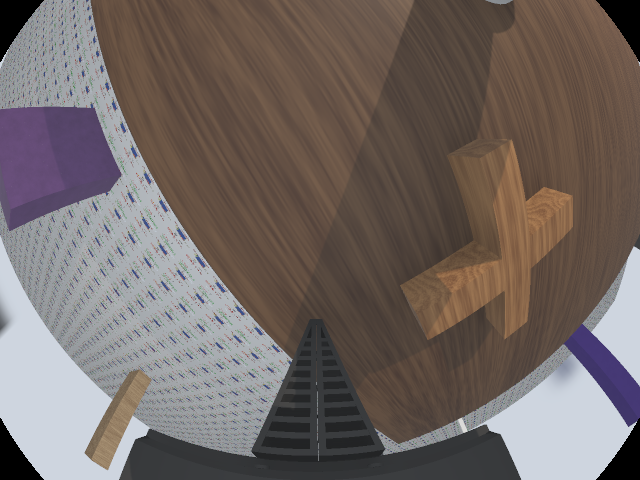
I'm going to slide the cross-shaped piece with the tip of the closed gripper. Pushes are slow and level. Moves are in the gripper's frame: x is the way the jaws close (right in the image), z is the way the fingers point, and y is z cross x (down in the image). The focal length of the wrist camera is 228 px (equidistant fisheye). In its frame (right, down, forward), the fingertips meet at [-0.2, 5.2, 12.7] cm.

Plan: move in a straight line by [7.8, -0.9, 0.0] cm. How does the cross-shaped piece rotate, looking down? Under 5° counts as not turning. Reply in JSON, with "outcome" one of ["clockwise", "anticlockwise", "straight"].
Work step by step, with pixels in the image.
The push goes from [316, 328] to [439, 308].
In the image, it goes mostly right.
The center of mass is at [503, 254]. Projected to the push's height, it's at [497, 250].
The push's line passes below the center of mass.
Pushing right, below the center of mass, turns it counterclockwise.
Answer: {"outcome": "anticlockwise"}
